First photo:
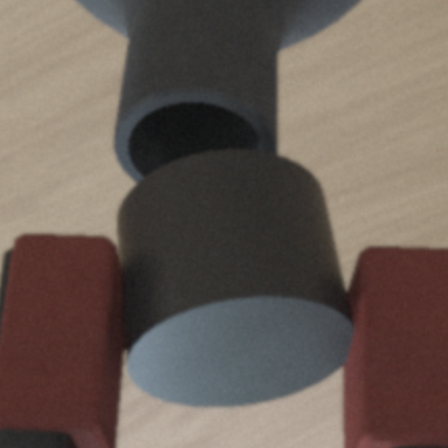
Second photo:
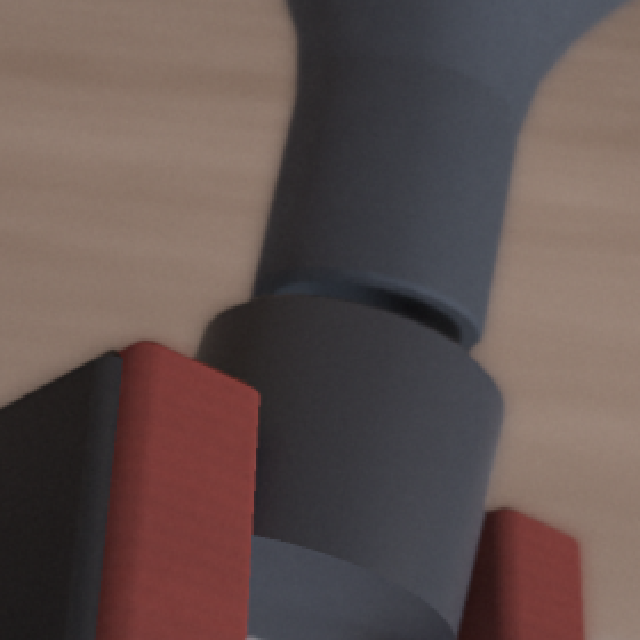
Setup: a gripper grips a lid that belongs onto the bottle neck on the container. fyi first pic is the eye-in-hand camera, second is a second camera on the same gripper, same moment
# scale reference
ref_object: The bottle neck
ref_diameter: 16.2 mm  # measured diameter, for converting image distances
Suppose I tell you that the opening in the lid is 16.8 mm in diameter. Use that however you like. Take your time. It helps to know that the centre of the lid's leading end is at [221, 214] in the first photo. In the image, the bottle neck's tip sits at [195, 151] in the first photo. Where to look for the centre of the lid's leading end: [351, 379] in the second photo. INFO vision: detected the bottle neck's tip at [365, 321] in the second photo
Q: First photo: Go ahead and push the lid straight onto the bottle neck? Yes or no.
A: No. Tilt the lid's rear end 9 degrees to the left and 4 degrees nearer to the camera, pivoting on its leading end. Shift the lid 2.9 mm to the left and 2.8 mm nearer to the camera. Then slide it straight on.

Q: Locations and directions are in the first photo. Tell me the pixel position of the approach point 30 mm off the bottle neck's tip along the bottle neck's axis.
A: [174, 427]

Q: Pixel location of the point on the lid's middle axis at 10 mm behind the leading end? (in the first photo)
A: [234, 303]

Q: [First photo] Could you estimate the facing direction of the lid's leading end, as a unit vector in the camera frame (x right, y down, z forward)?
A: [-0.12, -0.82, 0.56]

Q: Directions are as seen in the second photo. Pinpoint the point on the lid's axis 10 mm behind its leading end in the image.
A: [311, 519]

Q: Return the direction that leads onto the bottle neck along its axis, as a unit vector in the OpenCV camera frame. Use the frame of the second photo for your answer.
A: [0.20, -0.95, 0.26]

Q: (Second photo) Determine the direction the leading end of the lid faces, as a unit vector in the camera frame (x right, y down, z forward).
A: [0.26, -0.87, 0.41]

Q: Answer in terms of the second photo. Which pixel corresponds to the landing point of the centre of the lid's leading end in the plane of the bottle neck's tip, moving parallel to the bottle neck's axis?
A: [367, 300]

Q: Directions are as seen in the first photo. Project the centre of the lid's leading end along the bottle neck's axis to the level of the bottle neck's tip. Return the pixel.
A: [223, 172]
